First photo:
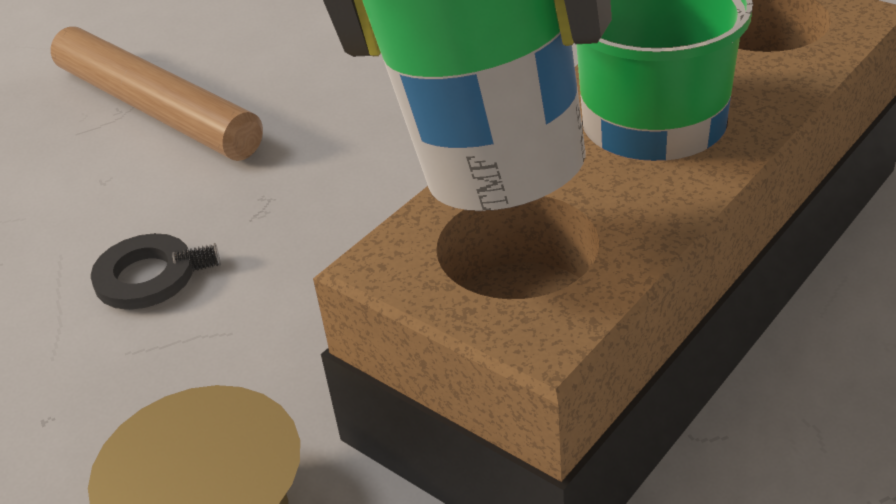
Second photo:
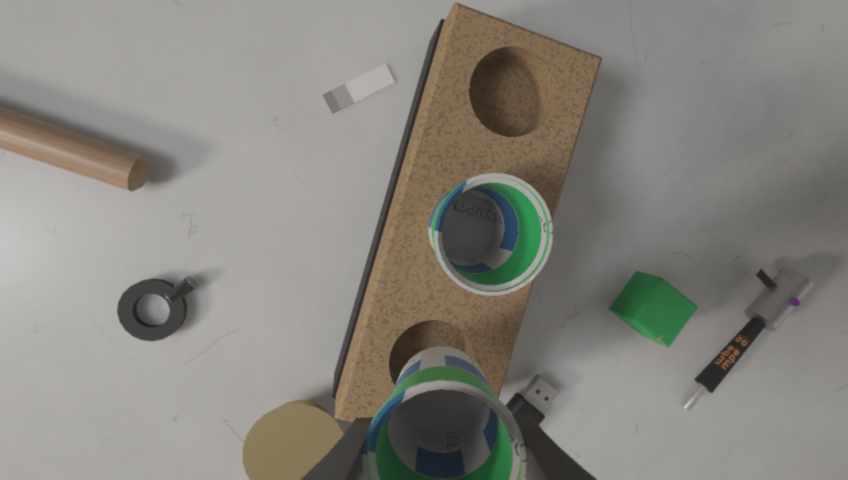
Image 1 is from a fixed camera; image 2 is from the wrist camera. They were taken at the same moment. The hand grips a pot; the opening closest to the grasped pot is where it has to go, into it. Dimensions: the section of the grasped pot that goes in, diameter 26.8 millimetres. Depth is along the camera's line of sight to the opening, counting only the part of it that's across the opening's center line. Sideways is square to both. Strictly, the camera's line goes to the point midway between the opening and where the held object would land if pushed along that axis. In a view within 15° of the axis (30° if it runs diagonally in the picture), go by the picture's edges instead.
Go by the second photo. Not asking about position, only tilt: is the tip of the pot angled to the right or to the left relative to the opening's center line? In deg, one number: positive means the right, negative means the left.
8
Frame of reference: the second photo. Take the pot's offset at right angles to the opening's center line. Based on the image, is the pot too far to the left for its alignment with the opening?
Yes
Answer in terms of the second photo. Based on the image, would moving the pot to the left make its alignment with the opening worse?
Yes
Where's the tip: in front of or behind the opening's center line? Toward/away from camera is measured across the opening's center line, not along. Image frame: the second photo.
behind
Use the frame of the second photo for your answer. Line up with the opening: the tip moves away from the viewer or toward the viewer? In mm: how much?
toward, 1.9 mm
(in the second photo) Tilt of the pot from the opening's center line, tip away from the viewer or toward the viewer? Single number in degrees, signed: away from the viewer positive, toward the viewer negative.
7
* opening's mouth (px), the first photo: (517, 243)
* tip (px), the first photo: (505, 166)
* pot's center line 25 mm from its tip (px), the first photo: (473, 28)
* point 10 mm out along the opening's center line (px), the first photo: (514, 199)
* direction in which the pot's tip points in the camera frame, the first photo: [0.23, 0.81, 0.53]
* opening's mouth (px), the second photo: (432, 362)
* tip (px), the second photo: (441, 391)
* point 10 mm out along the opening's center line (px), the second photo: (437, 373)
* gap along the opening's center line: 18.8 mm
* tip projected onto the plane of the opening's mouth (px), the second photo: (431, 368)
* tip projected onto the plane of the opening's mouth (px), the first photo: (512, 251)
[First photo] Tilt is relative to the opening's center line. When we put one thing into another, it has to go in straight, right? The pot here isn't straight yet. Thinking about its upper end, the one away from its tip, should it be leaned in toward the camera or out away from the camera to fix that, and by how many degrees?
In toward the camera, 7 degrees.
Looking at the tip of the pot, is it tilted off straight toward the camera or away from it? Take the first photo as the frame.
Toward
